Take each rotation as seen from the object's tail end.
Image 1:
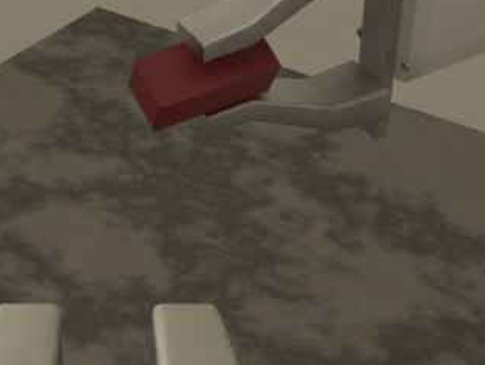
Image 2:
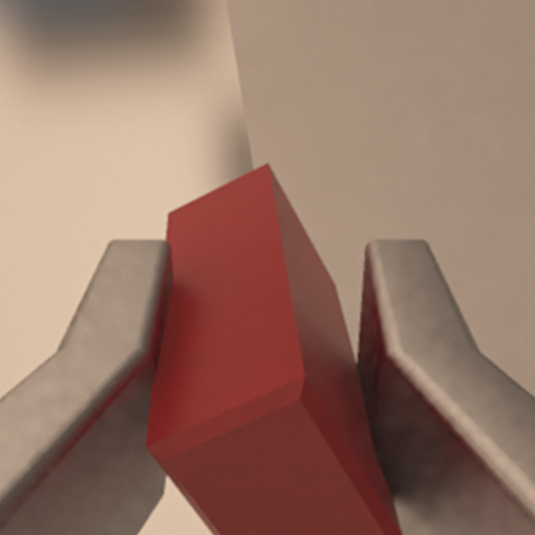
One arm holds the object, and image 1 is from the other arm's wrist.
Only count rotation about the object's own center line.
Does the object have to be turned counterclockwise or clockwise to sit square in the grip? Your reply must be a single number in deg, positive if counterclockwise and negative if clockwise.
-27.0
